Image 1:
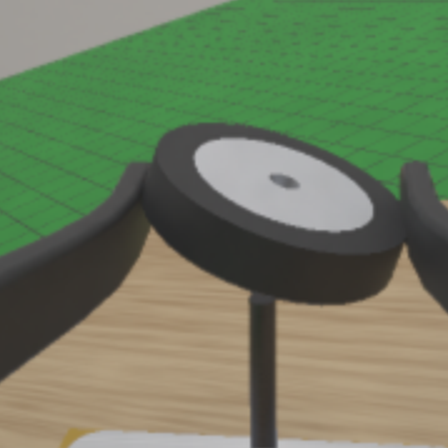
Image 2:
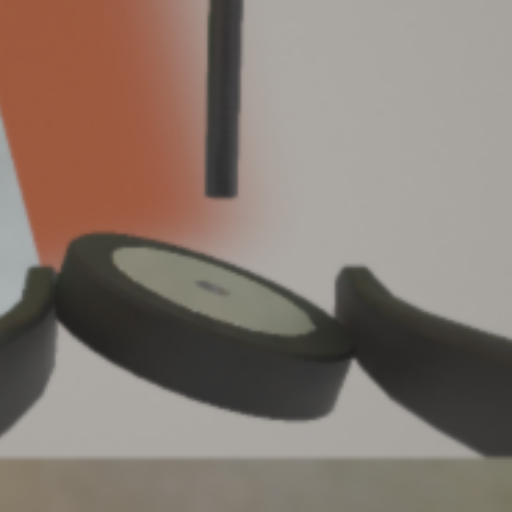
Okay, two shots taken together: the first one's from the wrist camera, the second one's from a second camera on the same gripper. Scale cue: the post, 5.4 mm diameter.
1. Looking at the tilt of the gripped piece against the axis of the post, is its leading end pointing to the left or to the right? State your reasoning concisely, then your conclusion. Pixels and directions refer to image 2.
Leading end at x=212, y=288
10 mm back along its center line: x=192, y=344
If it were straight, that would be at x=210, y=347
The difference has a component of 18.9 px to the left
At about 6.15 px/mm, that's 18.9 / 6.15 = 3.1 mm
Its rear end leans asin(3.1 / 10) = 18° that way, so its leading end points to the right
So: Right
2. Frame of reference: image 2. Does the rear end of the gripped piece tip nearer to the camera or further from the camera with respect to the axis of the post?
Nearer
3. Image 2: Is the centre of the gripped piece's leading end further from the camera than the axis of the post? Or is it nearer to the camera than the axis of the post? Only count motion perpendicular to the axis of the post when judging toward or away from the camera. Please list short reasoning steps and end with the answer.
Image 2: leading end at x=212, y=288, post at x=220, y=195
Image 1: leading end at x=267, y=230, post at x=262, y=297
Let g be the gap along the axis, d the offset away from image 2's camera, and s the offset to the right in image 2
s ≈ -1.0 mm
In image 2 it looks 14.9 mm out along the axis: 0.98 g - 0.21 d = 14.9
In image 1 it looks 11.8 mm out along the axis: 0.88 g + 0.48 d - 0.03 s = 11.8
Solving: g = 14.7 mm, d = -2.4 mm
So: Nearer
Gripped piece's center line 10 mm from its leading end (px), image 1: x=284, y=182
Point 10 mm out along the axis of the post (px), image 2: x=219, y=255
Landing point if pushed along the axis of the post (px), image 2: x=214, y=198
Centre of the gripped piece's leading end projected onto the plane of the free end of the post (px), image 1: x=268, y=303
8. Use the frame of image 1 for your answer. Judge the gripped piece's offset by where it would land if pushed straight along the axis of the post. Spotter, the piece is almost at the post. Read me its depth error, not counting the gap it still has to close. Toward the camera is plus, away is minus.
+2.3 mm
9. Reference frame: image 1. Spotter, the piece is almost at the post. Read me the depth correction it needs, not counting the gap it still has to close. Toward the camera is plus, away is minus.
-2.3 mm
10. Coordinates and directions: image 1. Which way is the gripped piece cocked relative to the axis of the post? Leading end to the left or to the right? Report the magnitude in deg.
18° left
